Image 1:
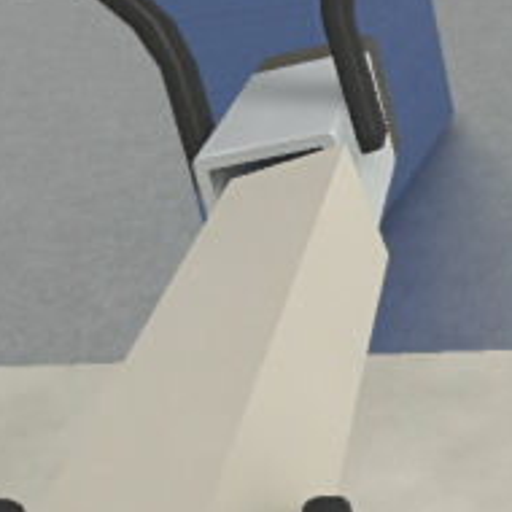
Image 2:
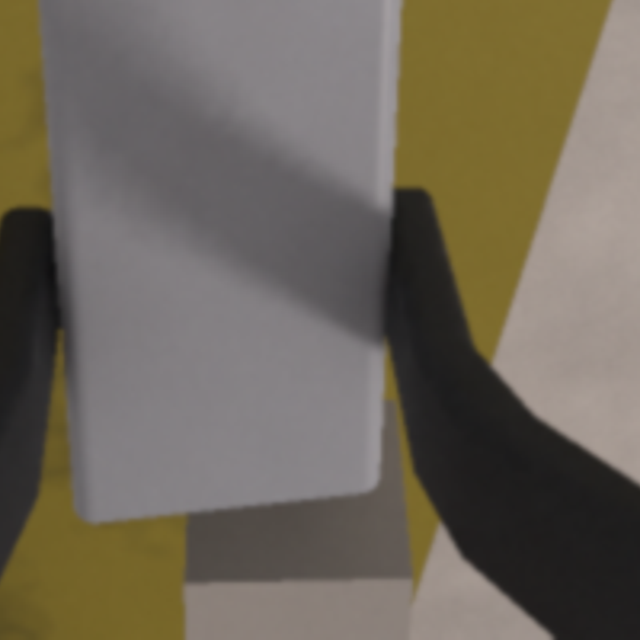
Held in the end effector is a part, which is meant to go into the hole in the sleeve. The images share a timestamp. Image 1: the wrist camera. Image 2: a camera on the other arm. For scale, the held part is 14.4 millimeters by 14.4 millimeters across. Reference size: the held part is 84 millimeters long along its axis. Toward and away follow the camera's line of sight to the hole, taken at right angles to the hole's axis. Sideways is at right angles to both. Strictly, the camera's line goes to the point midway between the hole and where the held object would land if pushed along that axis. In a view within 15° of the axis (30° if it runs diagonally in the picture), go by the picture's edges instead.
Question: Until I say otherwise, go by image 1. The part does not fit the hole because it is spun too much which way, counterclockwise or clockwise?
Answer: counterclockwise
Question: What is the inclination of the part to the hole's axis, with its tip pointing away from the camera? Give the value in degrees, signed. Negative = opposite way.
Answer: 0
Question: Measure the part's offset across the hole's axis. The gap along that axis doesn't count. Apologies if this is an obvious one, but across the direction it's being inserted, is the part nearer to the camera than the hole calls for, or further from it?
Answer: nearer
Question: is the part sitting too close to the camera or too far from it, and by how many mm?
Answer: too close to the camera, 4.1 mm
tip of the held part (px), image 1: (309, 217)
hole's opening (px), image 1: (280, 214)
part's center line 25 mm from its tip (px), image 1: (276, 300)
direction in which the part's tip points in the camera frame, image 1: [0.17, -0.26, 0.95]
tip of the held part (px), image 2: (296, 486)
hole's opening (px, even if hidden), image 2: (216, 393)
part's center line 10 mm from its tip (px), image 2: (294, 587)
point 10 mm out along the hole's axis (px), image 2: (217, 500)
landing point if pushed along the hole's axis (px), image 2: (297, 401)
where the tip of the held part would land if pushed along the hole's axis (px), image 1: (317, 195)
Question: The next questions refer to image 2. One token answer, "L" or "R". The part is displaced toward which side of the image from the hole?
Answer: R
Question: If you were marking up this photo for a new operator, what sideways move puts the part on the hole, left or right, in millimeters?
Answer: Left, 5.3 mm
